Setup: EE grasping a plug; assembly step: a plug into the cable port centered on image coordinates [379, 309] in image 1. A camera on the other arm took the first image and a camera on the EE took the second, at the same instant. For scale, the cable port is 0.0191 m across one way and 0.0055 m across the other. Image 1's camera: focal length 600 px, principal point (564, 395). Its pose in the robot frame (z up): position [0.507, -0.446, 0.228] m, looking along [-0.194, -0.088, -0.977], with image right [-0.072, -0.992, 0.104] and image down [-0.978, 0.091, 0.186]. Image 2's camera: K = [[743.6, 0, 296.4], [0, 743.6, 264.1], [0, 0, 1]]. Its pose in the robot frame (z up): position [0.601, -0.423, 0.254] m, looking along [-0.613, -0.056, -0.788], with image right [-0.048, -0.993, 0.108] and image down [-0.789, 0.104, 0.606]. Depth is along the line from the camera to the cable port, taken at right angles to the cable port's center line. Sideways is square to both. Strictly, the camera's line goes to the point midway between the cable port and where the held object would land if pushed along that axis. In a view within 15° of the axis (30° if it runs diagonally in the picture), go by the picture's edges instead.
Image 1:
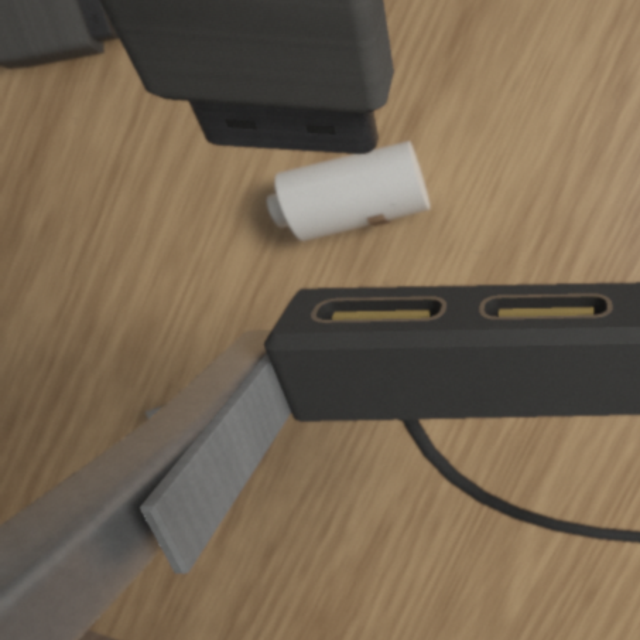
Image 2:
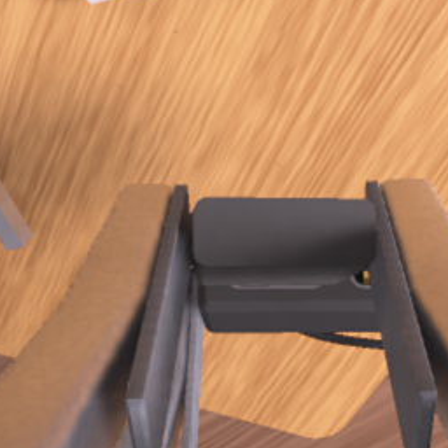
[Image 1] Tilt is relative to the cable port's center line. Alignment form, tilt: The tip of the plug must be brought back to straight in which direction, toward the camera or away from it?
The tip must be brought back 18° toward the camera.

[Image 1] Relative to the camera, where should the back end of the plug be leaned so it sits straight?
Away from the camera

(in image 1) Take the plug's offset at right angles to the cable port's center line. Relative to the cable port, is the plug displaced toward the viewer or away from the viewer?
Toward the viewer

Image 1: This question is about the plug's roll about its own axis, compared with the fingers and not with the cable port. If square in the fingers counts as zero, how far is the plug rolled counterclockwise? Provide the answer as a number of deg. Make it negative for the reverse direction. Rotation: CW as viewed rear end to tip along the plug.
-1

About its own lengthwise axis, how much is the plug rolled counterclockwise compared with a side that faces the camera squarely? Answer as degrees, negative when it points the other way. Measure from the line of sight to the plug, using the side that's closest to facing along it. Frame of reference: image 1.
-22

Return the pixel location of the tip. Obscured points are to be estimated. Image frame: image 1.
(294, 138)

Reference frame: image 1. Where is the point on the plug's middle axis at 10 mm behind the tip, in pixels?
(264, 47)

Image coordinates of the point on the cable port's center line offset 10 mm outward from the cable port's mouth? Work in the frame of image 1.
(365, 250)

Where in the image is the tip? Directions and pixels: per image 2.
(265, 262)

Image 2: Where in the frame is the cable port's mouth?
(276, 273)

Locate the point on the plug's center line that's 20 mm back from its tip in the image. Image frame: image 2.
(274, 247)

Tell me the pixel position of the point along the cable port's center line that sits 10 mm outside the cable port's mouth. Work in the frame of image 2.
(275, 253)

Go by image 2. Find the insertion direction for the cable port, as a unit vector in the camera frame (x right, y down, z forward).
[-0.01, 0.39, 0.92]

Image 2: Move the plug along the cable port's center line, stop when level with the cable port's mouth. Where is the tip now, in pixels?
(268, 317)

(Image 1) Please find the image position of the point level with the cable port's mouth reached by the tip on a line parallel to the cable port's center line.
(354, 346)

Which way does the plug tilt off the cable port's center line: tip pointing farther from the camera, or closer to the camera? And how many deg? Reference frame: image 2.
18 deg farther

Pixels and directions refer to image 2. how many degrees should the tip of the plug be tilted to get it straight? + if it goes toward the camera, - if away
+18°
